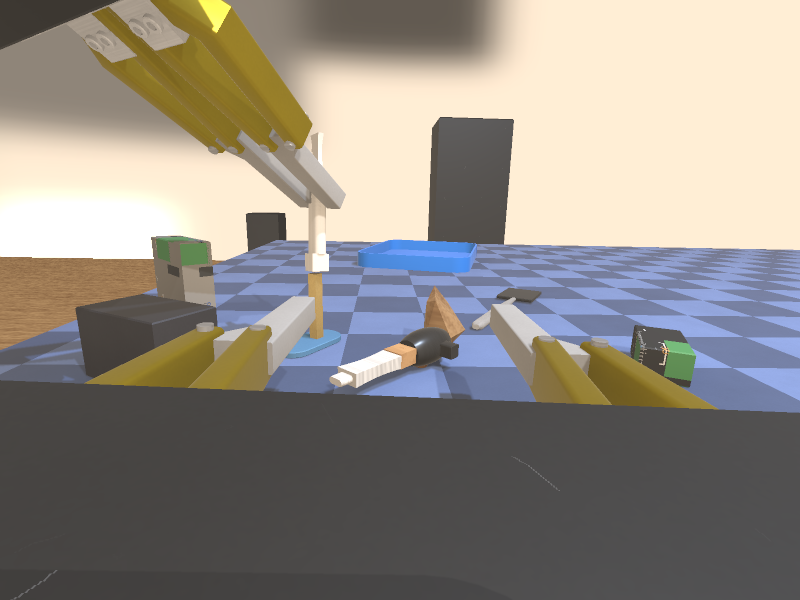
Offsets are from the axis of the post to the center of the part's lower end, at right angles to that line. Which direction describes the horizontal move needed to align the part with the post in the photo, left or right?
Left

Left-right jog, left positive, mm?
1.2 mm

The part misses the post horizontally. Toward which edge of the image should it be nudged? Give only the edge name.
left

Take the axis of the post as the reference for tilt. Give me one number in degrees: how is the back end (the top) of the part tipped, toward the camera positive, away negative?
-7°
